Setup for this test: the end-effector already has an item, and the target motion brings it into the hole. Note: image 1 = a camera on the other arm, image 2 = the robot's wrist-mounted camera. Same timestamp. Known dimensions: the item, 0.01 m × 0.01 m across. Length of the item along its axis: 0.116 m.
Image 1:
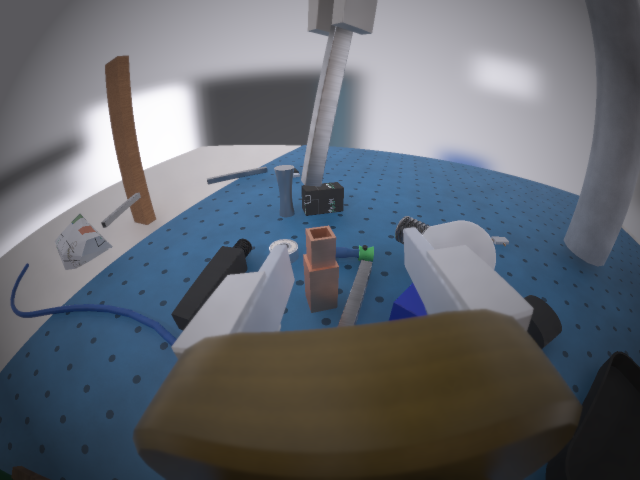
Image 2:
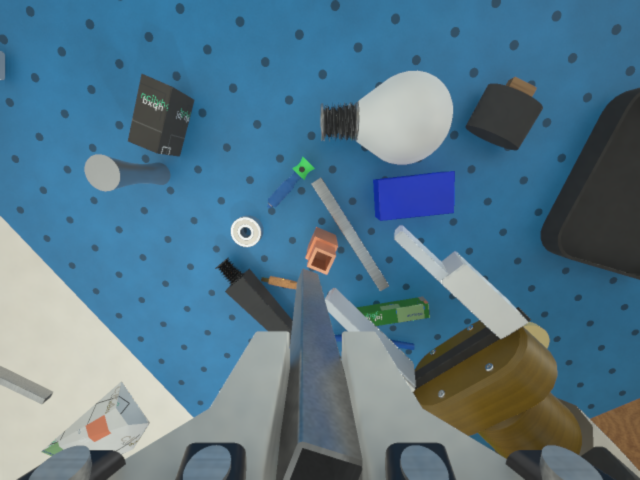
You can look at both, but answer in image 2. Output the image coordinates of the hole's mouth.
(321, 261)

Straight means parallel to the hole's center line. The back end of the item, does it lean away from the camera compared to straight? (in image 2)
No

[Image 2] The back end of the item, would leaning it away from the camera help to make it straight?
Yes

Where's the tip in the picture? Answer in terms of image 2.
(307, 279)

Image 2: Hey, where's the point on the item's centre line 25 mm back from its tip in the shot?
(308, 290)

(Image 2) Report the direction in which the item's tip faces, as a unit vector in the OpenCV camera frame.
[-0.05, -0.08, 1.00]

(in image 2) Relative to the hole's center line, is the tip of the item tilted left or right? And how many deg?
left, 4 degrees

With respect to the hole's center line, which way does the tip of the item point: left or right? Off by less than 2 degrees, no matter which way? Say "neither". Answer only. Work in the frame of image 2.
left

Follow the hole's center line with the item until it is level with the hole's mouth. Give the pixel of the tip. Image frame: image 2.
(310, 262)

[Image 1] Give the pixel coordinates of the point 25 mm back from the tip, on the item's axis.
(318, 141)

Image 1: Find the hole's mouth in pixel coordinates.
(320, 232)

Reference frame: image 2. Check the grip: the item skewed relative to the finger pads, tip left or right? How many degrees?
left, 3 degrees

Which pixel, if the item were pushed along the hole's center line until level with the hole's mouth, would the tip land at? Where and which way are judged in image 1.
(311, 228)

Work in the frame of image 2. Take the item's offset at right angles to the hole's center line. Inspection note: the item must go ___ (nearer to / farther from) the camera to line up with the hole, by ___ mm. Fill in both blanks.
Nearer to, 1.4 mm

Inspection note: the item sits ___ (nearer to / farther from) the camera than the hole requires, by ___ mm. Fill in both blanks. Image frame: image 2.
Farther from, 1.4 mm

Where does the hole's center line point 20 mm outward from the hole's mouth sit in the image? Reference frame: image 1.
(320, 203)

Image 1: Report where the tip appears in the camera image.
(310, 183)

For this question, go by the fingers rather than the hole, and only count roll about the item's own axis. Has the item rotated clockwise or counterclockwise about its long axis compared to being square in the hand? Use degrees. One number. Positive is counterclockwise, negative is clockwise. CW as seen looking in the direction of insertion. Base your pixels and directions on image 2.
-21

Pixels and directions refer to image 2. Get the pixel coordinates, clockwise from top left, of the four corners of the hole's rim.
(317, 250), (332, 257), (325, 271), (310, 265)

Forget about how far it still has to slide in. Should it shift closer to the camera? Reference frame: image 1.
Yes

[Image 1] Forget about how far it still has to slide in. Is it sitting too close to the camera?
No
